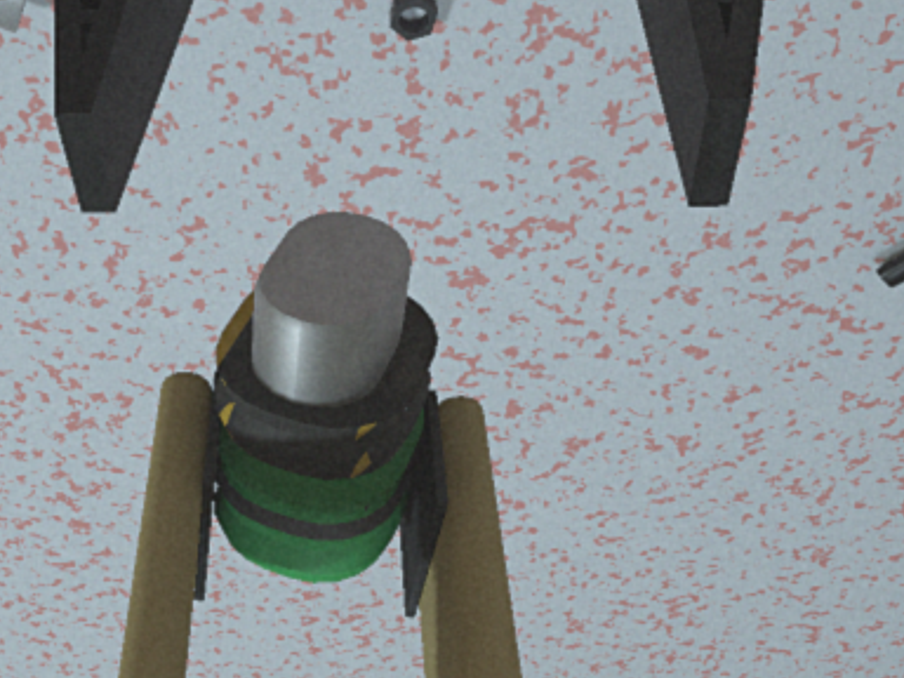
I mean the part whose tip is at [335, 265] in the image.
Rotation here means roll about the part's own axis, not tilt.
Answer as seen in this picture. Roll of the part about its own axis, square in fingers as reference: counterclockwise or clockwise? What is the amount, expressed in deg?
Clockwise, 20 deg
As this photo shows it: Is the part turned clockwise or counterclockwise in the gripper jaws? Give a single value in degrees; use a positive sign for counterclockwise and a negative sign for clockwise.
-20
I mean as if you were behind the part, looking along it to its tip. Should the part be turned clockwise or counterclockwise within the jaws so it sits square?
Clockwise
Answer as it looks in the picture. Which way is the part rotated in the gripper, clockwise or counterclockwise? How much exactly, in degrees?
Clockwise, 20 deg
